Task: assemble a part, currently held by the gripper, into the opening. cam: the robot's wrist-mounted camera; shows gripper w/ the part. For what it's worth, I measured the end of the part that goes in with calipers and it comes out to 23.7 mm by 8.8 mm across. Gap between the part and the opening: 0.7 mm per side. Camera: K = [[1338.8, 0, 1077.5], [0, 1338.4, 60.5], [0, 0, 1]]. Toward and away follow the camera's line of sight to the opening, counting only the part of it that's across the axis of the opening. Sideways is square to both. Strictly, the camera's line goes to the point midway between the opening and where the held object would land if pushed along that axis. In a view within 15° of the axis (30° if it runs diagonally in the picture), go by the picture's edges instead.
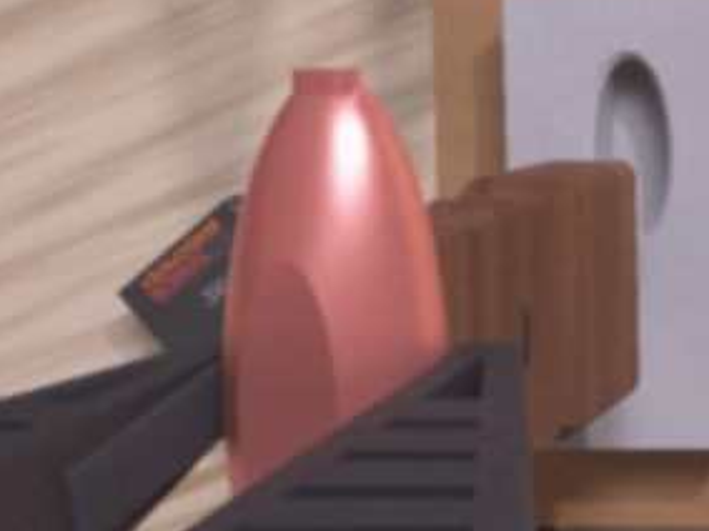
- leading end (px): (614, 266)
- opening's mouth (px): (628, 150)
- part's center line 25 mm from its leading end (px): (527, 305)
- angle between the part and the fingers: 12 degrees
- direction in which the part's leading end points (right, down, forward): [0.05, -0.03, 1.00]
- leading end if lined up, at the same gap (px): (615, 154)
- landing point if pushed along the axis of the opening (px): (627, 259)
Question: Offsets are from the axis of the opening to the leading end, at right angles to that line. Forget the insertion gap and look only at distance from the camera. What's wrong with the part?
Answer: Too far from the camera.
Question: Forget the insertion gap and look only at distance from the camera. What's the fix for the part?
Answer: Move it toward the camera.
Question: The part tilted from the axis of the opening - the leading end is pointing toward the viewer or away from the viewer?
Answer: toward
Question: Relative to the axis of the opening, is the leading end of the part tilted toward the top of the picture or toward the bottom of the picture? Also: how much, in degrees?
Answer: down, 1 degree
